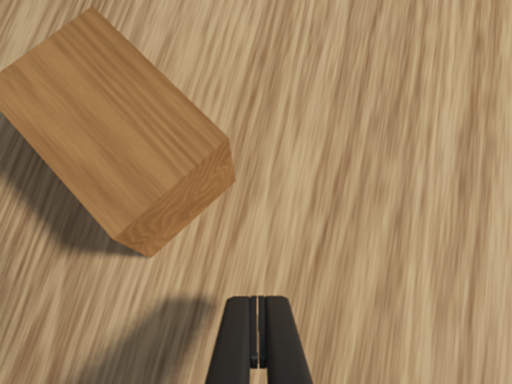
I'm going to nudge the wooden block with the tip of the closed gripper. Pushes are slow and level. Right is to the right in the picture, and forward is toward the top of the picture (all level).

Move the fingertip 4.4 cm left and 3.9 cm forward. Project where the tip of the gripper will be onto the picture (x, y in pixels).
(114, 166)

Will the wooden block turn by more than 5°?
Yes

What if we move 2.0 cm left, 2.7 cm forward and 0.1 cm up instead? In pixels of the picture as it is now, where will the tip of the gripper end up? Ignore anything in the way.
(190, 203)
